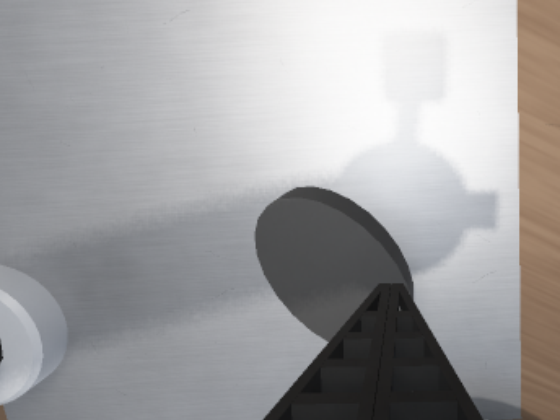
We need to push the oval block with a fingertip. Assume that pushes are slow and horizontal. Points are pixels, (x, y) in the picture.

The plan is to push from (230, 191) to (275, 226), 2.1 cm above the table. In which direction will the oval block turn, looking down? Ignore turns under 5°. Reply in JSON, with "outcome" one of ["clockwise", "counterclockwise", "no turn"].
{"outcome": "no turn"}
